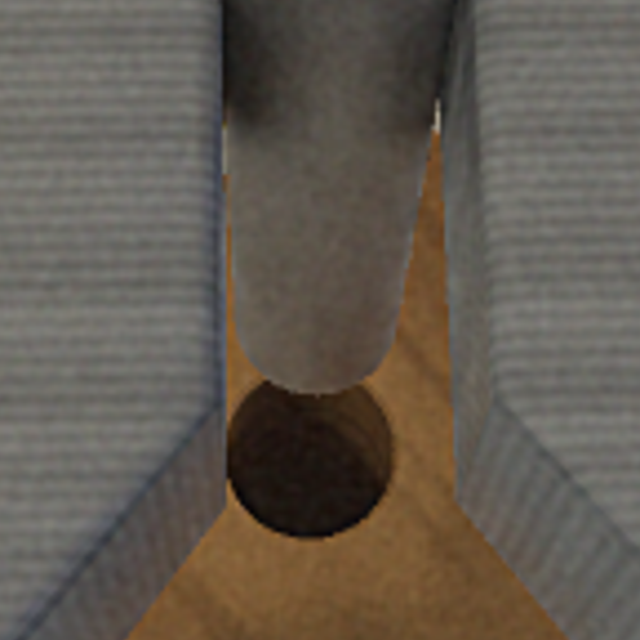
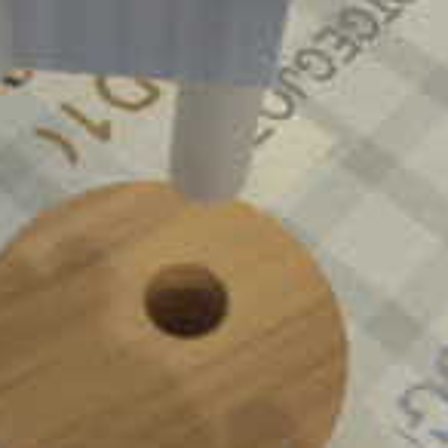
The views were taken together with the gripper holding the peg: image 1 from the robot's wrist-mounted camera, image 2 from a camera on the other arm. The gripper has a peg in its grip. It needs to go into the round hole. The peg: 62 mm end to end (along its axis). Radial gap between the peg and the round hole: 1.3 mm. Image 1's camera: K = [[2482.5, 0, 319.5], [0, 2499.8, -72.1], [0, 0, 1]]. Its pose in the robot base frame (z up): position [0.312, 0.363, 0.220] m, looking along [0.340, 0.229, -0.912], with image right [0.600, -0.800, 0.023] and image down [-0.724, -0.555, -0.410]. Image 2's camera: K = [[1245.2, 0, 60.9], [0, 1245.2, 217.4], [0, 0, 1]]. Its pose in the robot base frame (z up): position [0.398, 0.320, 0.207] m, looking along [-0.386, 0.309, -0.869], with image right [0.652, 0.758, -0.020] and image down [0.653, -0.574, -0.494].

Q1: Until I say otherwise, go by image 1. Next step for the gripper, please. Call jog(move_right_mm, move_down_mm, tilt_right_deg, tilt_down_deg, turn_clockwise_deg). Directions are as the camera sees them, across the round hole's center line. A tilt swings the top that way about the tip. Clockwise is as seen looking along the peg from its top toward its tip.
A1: jog(0.3, 0.3, 0, 0, 0)
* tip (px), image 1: (315, 313)
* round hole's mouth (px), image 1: (309, 451)
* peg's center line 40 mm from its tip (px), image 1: (332, 76)
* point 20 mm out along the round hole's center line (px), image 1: (315, 384)
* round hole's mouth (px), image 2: (186, 299)
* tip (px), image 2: (208, 171)
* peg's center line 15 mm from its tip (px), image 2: (218, 101)
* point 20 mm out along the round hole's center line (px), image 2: (196, 235)
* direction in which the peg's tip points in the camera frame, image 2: [0.02, 0.50, 0.87]
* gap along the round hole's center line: 36 mm
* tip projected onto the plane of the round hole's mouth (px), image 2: (188, 298)
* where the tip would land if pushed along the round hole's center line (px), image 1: (305, 447)
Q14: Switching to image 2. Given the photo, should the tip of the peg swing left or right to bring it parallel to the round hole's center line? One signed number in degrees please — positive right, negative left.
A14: 0
